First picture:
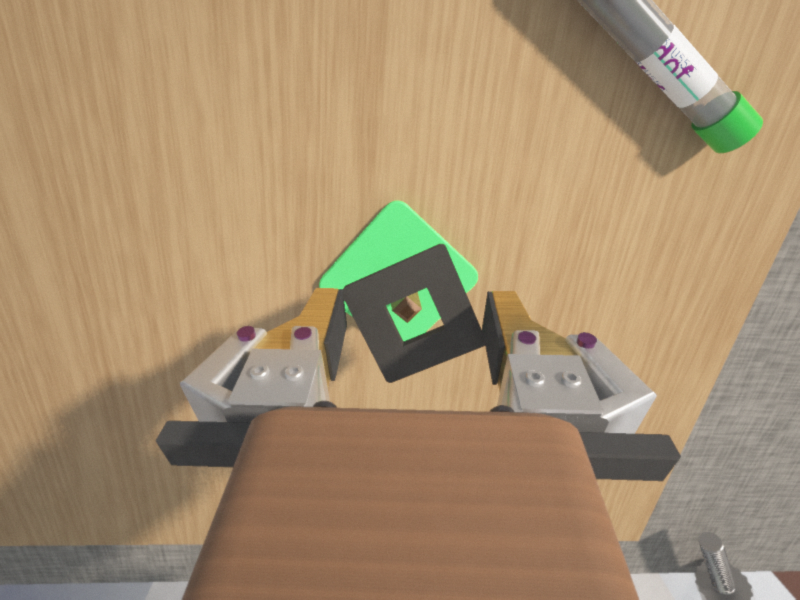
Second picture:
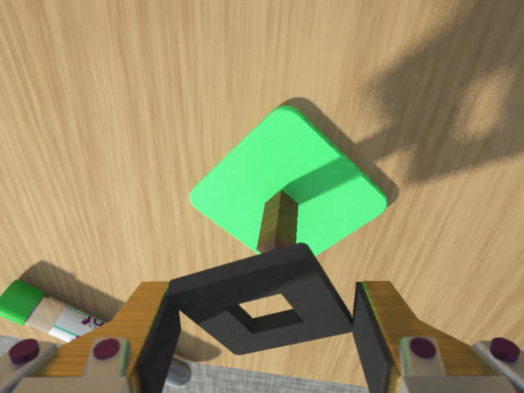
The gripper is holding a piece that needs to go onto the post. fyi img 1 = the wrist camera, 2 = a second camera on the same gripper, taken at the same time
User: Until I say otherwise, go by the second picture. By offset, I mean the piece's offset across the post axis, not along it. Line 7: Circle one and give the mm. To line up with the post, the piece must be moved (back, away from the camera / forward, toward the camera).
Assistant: Forward, toward the camera, 5 mm
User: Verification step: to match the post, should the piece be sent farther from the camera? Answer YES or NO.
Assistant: NO
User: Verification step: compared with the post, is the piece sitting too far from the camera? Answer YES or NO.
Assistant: YES
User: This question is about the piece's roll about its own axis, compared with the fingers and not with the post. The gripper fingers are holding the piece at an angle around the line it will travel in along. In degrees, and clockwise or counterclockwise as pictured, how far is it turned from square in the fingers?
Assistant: 24.9 degrees, counterclockwise
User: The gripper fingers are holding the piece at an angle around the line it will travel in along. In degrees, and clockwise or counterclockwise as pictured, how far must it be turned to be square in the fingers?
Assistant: 24.9 degrees, clockwise
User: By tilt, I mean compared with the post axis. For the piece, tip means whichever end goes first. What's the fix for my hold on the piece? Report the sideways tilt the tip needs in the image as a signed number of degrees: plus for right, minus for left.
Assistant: 6.5°
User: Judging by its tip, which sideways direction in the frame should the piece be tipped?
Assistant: Right
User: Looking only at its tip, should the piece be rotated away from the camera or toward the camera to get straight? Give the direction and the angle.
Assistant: Away from the camera, 7.3°
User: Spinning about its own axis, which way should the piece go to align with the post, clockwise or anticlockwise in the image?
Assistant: It should go anticlockwise.
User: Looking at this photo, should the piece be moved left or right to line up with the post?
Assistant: It should be moved right.
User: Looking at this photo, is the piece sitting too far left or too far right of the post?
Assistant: It's sitting too far left.
